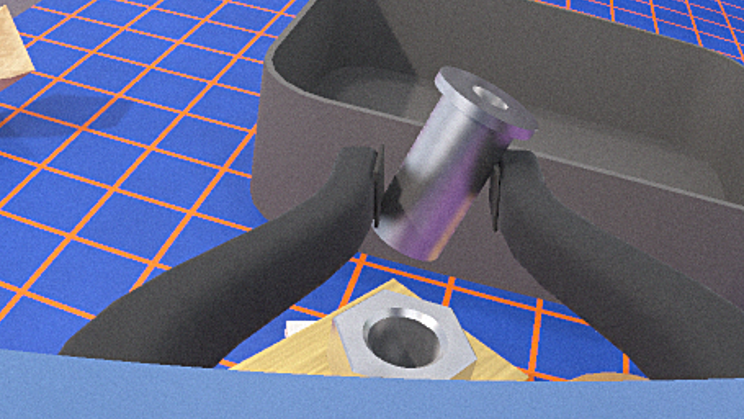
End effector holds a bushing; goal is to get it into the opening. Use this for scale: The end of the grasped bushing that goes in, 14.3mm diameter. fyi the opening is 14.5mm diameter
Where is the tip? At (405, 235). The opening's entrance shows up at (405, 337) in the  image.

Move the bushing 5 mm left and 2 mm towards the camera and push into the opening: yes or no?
No. That move goes the wrong way. Swing the bushing's tail end 17° left and 10° towards the camera, pivoting on its tip. Move the bushing 5 mm right and 2 mm towards the camera. Then push it straight in.
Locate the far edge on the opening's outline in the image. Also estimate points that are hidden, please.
(410, 313)
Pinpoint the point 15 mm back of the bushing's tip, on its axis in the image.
(446, 168)
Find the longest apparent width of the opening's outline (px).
74
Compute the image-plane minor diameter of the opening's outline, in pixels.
50
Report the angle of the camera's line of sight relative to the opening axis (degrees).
47
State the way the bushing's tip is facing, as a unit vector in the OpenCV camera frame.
[-0.47, 0.81, 0.36]
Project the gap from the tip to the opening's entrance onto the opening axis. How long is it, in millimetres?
22 mm
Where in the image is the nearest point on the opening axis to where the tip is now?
(428, 247)
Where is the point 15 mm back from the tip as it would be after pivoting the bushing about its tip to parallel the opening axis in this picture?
(421, 166)
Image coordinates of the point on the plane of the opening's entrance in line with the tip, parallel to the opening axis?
(384, 325)
